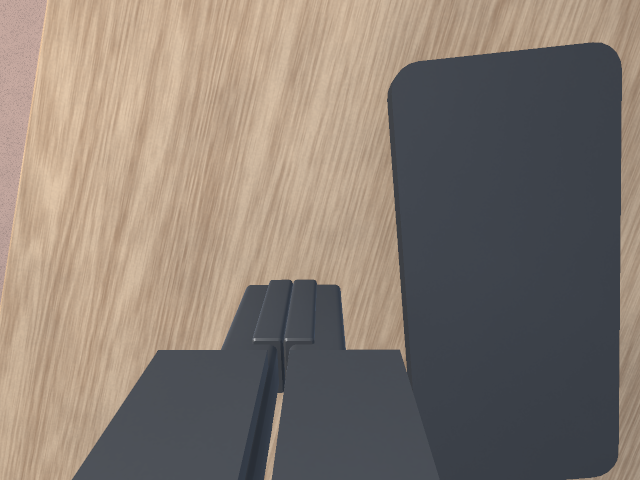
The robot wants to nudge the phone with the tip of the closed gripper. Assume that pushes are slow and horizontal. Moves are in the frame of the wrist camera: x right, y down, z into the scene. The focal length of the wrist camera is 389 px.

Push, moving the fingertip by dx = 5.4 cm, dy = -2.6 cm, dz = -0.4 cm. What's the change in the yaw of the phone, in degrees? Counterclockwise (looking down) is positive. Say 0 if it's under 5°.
-25

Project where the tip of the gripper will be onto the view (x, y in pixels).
[465, 220]
